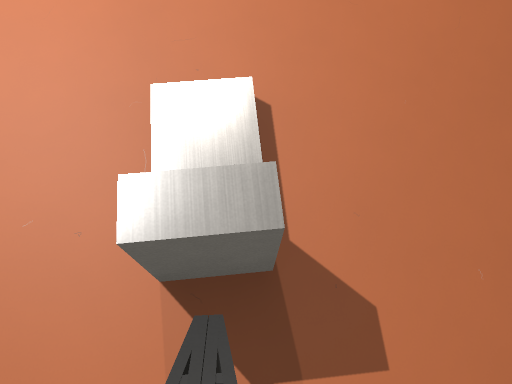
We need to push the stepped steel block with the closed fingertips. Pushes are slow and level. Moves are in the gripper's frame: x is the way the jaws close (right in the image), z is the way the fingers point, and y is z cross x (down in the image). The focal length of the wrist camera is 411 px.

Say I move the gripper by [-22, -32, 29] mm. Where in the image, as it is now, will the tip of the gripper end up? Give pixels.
[138, 184]

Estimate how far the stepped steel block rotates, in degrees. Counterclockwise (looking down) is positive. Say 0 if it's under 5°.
-23

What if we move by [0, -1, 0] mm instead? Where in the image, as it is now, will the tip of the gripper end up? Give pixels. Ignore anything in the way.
[208, 327]

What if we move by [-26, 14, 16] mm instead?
[132, 337]

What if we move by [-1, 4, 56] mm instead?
[216, 245]

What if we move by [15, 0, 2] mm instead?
[263, 324]

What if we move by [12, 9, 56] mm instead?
[248, 255]

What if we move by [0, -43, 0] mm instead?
[199, 179]

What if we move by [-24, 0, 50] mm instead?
[155, 246]
